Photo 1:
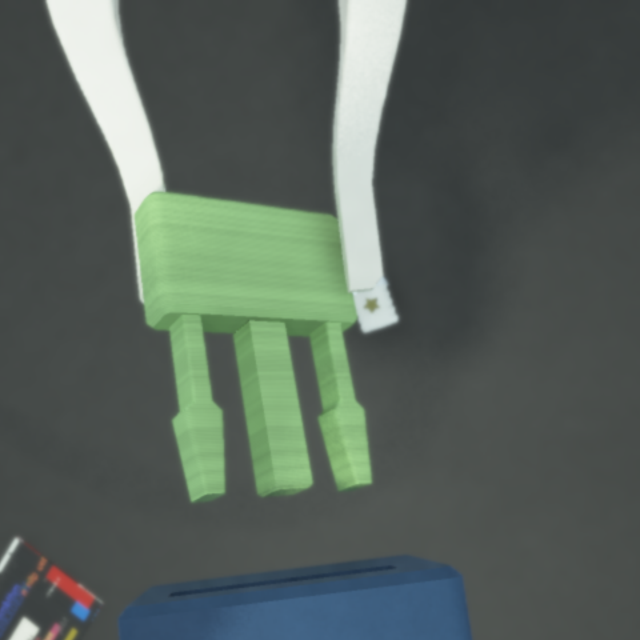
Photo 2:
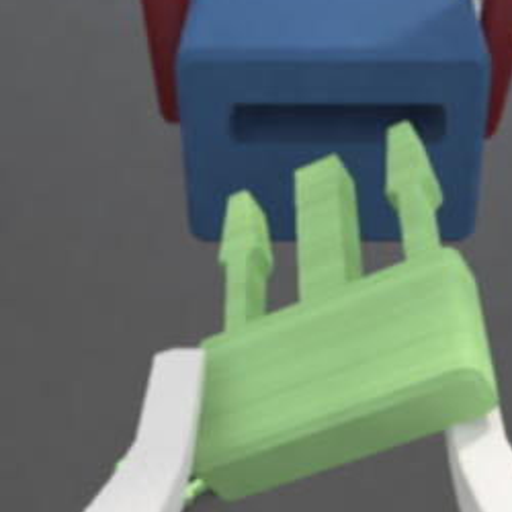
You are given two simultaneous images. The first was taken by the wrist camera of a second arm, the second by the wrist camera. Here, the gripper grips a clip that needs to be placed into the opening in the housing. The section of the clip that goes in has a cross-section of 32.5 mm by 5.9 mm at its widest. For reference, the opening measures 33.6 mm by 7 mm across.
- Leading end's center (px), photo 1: x=285, y=492
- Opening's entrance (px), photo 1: x=283, y=580
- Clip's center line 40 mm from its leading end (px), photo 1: x=247, y=257
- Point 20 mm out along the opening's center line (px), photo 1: x=267, y=446
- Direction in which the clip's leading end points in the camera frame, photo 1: [0.16, 0.94, -0.31]
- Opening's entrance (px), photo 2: x=336, y=123
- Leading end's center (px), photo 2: x=324, y=174
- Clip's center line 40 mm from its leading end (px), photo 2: x=338, y=386
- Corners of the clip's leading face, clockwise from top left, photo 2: x=227, y=198, x=407, y=120, x=424, y=149, x=247, y=224
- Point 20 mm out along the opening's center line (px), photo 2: x=338, y=193
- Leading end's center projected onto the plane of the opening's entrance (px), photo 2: x=324, y=131
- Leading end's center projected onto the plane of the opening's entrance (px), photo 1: x=295, y=578
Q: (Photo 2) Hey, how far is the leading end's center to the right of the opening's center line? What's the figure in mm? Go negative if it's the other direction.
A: -2.0
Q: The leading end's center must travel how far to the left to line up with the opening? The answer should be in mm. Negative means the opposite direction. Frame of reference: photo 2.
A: -2.0
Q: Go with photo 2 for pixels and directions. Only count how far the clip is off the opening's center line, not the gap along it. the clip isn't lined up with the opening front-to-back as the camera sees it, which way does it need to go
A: forward, toward the camera
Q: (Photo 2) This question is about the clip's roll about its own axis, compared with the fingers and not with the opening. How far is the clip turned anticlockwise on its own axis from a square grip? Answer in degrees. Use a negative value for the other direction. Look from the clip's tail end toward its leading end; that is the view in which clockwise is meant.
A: 27
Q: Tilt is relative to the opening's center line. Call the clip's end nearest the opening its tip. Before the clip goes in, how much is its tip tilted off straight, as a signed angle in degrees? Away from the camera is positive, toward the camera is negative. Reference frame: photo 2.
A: -8°
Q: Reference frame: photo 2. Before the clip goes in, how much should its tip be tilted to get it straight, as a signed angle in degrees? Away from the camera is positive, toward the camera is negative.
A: +8°
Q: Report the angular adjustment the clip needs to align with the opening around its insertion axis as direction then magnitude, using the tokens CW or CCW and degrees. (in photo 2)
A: CW 27
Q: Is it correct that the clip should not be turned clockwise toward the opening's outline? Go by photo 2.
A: No
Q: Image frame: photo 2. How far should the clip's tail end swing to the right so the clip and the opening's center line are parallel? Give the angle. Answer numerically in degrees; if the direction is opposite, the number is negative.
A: -2
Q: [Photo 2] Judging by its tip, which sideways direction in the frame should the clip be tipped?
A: Right
